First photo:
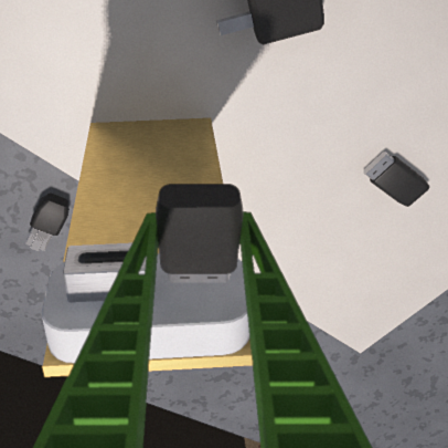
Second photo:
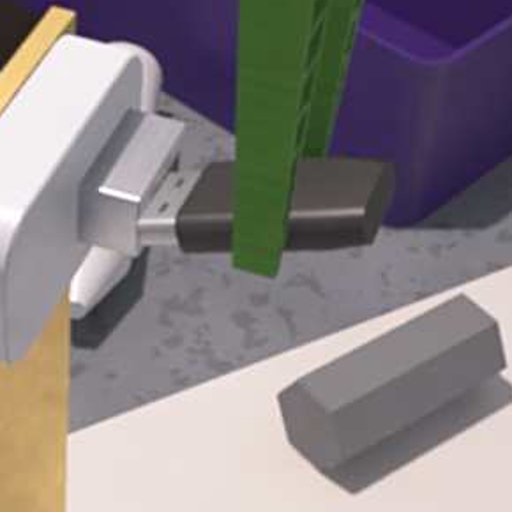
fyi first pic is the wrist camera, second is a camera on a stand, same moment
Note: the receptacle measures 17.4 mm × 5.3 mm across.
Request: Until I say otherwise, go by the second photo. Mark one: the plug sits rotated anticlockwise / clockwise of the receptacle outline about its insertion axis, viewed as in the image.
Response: clockwise
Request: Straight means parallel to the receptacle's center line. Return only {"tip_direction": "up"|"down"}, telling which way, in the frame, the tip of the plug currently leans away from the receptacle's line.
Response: {"tip_direction": "down"}
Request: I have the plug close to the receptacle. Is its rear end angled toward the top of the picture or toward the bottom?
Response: Top
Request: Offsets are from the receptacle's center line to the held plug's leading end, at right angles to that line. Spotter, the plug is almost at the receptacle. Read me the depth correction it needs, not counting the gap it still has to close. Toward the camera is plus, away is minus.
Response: -32.4 mm
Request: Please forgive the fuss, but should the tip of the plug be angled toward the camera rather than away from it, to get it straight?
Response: Yes
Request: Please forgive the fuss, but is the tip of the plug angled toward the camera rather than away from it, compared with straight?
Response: No
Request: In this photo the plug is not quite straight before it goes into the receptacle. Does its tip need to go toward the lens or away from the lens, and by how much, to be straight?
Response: Toward the lens, 13°
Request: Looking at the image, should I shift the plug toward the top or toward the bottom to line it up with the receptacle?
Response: Shift it toward the top of the image.
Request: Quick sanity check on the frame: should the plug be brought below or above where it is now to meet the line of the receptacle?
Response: Above
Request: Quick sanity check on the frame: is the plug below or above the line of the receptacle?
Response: Below
